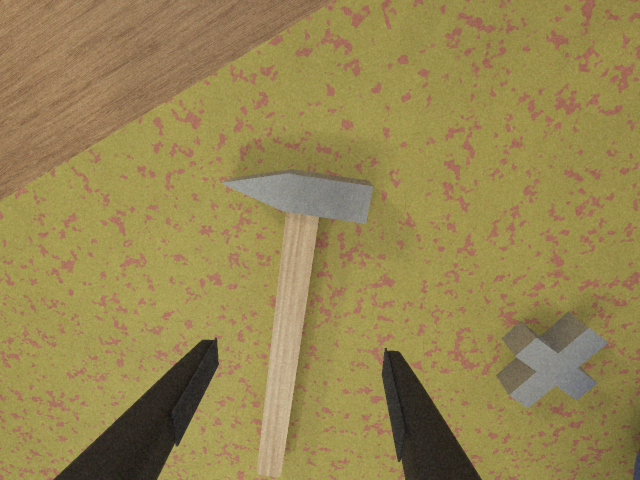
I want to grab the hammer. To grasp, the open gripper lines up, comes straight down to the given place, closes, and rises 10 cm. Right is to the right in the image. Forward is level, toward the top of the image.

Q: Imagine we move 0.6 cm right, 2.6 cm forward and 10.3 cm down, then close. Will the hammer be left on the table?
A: No

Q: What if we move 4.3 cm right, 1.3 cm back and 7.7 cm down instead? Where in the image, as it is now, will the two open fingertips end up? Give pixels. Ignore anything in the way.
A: (327, 293) and (434, 299)

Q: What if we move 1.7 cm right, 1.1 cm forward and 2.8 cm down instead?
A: (270, 294) and (413, 302)
